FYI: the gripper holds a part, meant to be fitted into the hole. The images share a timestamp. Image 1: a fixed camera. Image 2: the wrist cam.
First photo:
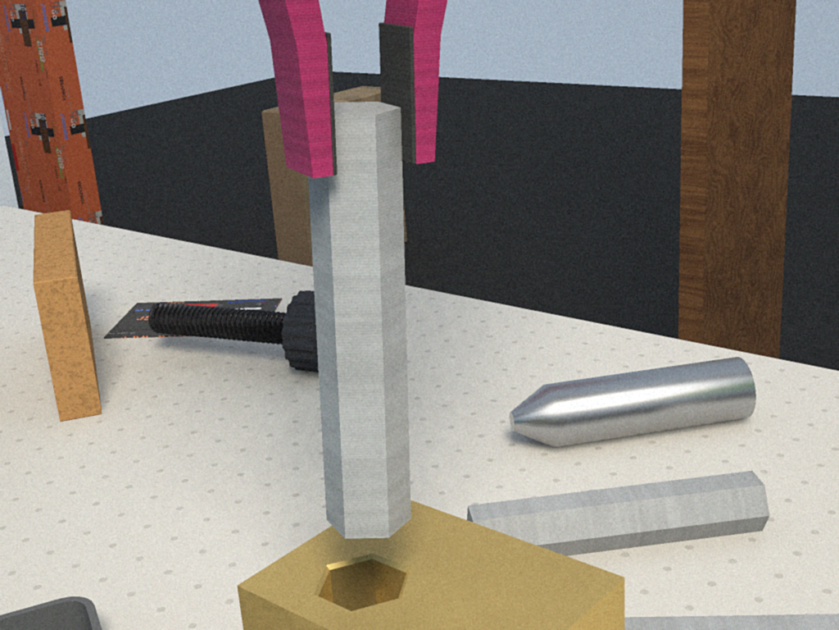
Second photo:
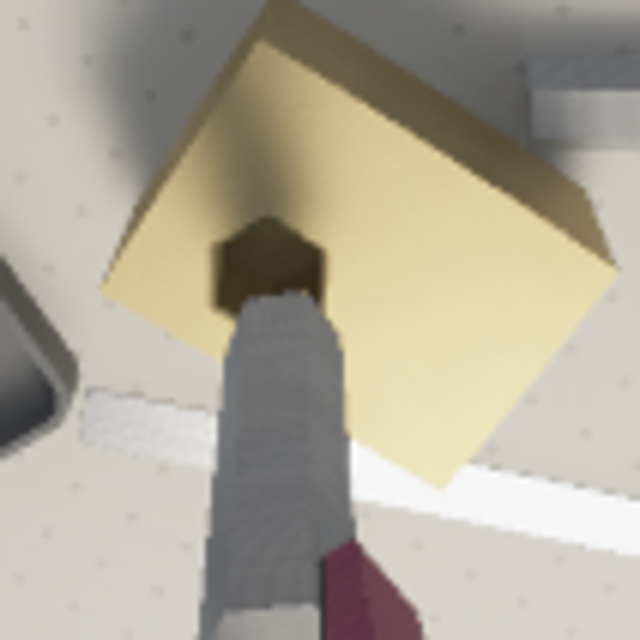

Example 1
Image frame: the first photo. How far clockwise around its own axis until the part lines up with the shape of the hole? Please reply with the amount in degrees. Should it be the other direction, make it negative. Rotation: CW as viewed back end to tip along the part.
-20

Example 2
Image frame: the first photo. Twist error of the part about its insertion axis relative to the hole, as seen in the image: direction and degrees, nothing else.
clockwise 20°

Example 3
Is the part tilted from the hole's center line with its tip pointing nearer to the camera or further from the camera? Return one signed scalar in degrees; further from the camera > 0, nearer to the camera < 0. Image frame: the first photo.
0

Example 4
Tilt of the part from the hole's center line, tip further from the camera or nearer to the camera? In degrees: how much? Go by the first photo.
0°

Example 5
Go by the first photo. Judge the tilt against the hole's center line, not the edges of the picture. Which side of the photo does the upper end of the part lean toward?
The right.

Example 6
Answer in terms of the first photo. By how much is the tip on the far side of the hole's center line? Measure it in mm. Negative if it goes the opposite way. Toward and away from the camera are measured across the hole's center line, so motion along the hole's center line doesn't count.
-4
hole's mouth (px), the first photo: (362, 581)
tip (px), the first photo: (368, 519)
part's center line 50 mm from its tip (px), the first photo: (361, 324)
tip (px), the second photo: (283, 341)
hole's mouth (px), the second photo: (267, 279)
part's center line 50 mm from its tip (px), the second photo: (281, 476)
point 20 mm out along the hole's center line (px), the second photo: (260, 322)
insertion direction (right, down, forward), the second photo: [0.04, -0.55, 0.84]
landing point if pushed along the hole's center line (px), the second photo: (288, 298)
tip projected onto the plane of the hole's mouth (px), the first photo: (375, 589)

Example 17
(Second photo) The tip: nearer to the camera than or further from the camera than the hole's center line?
further
